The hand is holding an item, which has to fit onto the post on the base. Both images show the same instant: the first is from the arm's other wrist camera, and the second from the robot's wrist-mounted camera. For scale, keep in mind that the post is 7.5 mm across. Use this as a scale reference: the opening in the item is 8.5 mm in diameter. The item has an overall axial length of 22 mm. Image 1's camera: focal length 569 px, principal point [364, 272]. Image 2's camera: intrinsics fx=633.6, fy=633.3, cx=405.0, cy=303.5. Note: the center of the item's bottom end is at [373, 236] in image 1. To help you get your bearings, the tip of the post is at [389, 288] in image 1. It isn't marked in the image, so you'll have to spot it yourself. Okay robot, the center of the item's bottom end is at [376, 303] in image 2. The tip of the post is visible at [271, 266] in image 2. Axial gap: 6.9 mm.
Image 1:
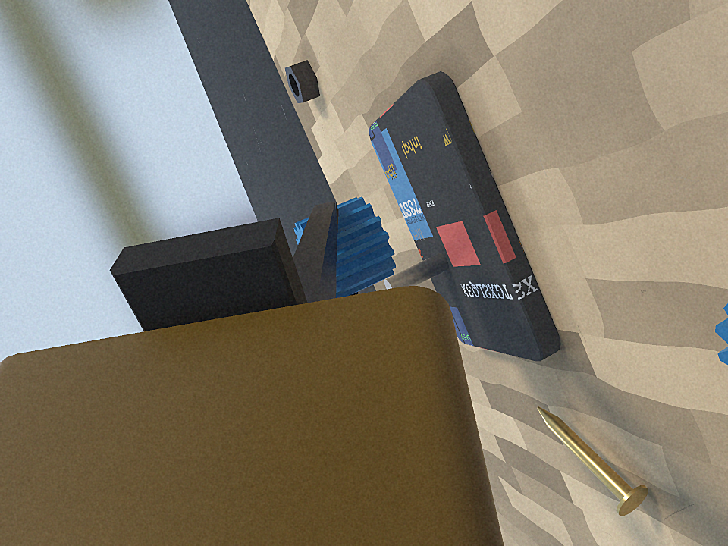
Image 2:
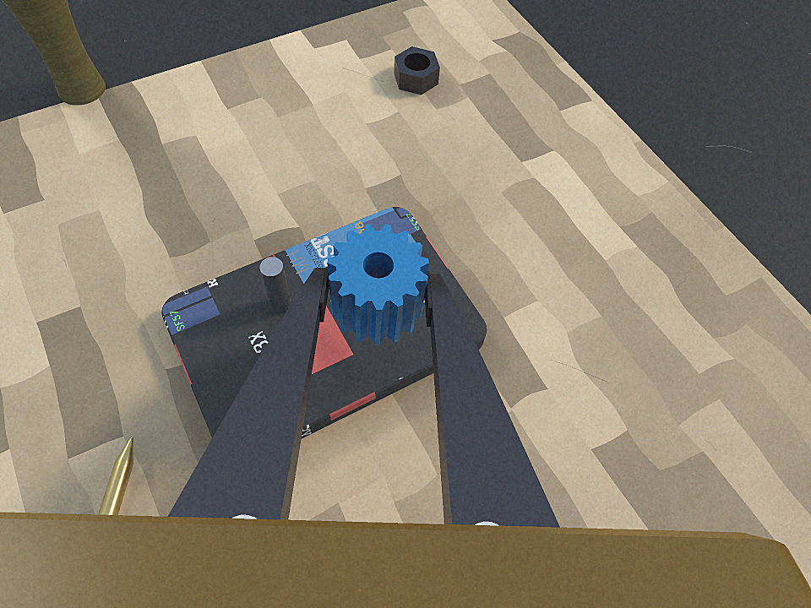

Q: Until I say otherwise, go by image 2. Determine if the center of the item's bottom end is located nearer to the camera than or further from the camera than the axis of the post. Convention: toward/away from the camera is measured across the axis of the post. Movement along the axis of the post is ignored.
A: Nearer
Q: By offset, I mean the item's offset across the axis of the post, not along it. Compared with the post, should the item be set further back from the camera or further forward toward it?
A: Further back
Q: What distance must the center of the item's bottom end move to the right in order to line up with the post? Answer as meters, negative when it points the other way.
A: -0.0311
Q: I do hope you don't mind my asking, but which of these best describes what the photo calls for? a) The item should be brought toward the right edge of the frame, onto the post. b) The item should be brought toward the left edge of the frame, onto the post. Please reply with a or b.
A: b
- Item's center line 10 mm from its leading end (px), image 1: [346, 248]
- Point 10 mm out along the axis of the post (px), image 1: [366, 299]
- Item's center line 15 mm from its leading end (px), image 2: [377, 278]
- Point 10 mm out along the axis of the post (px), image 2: [266, 249]
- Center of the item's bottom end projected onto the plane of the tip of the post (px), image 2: [376, 314]
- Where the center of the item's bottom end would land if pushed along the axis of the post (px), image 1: [391, 228]
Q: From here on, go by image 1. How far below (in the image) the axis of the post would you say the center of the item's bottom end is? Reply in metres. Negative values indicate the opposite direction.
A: -0.0188
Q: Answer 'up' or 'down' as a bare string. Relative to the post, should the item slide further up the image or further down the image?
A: down
